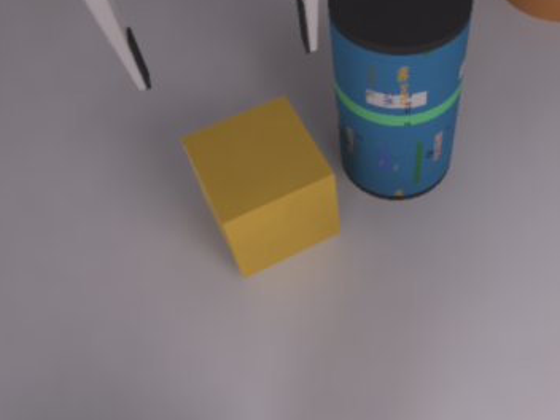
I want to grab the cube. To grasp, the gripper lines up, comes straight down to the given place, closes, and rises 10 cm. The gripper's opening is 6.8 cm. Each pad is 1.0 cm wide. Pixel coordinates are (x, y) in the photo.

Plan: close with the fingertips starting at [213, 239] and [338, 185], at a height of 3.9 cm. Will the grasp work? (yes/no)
yes
